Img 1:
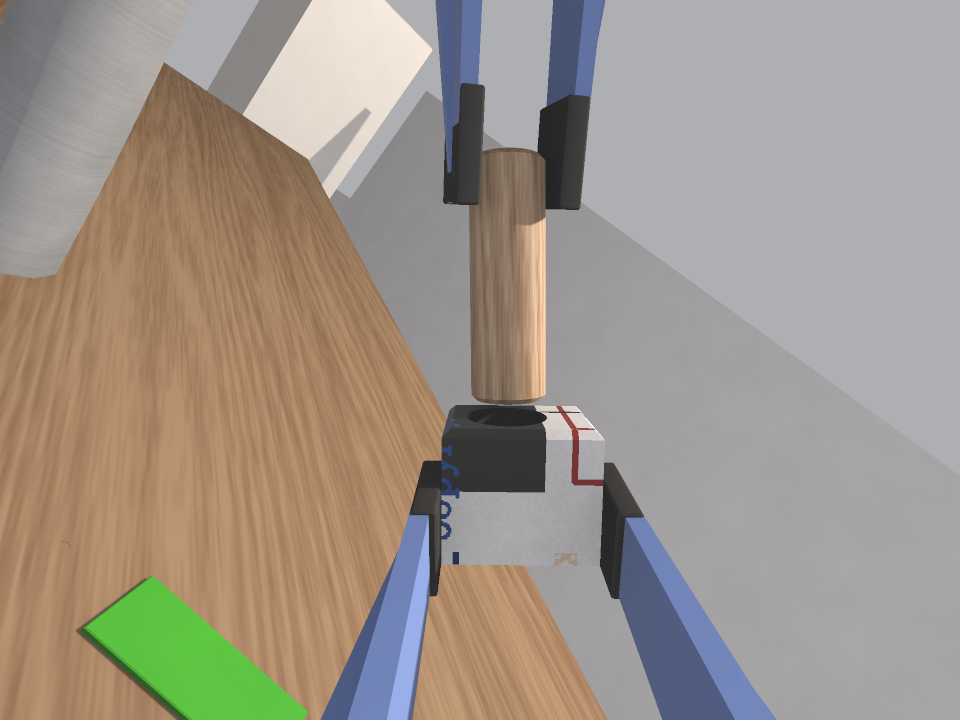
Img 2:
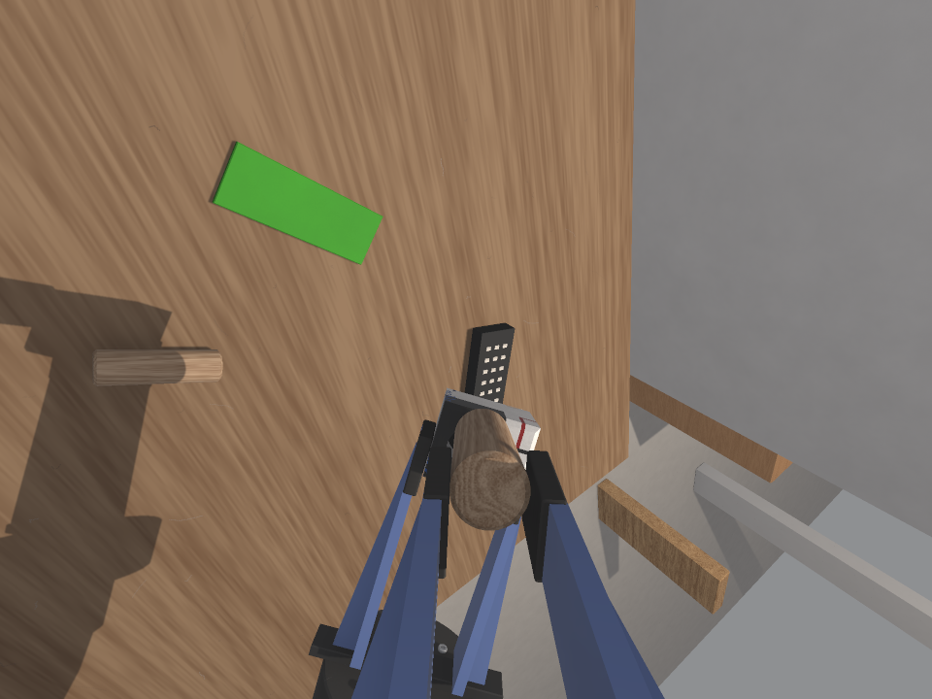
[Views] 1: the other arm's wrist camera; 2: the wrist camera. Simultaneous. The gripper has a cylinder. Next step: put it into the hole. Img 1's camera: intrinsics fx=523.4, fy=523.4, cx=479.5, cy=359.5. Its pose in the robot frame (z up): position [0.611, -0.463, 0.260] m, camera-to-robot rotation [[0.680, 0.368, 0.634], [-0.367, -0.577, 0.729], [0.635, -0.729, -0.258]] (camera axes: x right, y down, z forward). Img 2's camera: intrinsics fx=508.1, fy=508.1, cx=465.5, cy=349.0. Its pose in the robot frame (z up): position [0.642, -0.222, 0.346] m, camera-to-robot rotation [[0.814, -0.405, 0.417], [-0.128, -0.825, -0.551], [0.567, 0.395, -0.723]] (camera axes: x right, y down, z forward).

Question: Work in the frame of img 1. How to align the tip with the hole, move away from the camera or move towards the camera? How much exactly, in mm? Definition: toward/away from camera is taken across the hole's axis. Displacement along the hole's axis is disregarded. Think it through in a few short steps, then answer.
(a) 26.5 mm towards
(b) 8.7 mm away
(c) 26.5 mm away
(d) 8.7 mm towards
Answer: Img 1: tip at [508, 398], hole at [506, 416]
Img 2: tip at [481, 434], hole at [473, 452]
Let g be the gap along the axis, d the offset away from img 1's camera, and s the offset to the right in img 1
s ≈ 0.4 mm
In img 1 it looks 5.1 mm out along the axis: 0.97 g + 0.23 d = 5.1
In img 2 it looks -6.5 mm out along the axis: 0.28 g - 0.87 d + 0.41 s = -6.5
Solving: g = 3.2 mm, d = 8.7 mm
=> d
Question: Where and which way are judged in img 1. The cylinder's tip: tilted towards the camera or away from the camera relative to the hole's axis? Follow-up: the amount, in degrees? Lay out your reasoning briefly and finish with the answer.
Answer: If it were straight, the cylinder would be seen about 79° from end-on
It's seen about 80° from end-on
Its rear end leans 80 - 79 = 1° away from the camera, so its tip points towards the camera
=> 1 degree towards
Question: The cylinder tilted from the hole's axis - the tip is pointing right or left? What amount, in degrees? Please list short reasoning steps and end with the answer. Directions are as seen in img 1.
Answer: Tip at [508, 398]
50 mm back along its center line: [507, 223]
If it were straight, that would be at [511, 223]
The difference has a component of 4.1 px left
At about 3.56 px/mm, that's 4.1 / 3.56 = 1.2 mm
Its rear end leans asin(1.2 / 50) = 1° that way, so its tip points right
=> 1 degree right
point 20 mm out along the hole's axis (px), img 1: [507, 344]
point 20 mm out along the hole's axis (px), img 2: [474, 468]
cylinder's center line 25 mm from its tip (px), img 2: [484, 450]
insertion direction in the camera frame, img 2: [-0.02, -0.08, 1.00]
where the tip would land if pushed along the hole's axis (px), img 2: [481, 432]
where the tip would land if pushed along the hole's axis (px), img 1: [508, 409]
